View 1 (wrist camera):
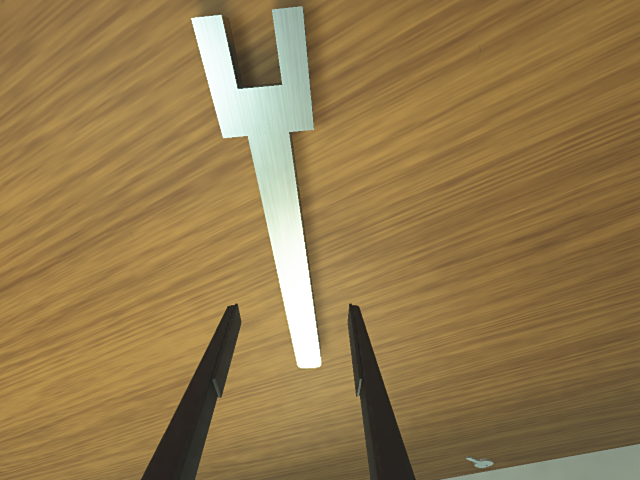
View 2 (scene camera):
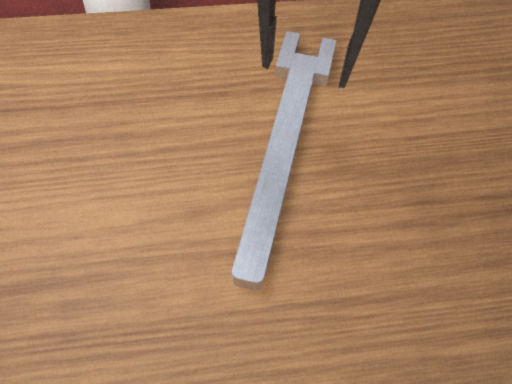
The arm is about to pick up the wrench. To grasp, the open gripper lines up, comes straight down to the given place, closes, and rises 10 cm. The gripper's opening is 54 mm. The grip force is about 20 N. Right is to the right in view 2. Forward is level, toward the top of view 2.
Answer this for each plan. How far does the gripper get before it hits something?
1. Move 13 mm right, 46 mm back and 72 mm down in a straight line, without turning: About 75 mm
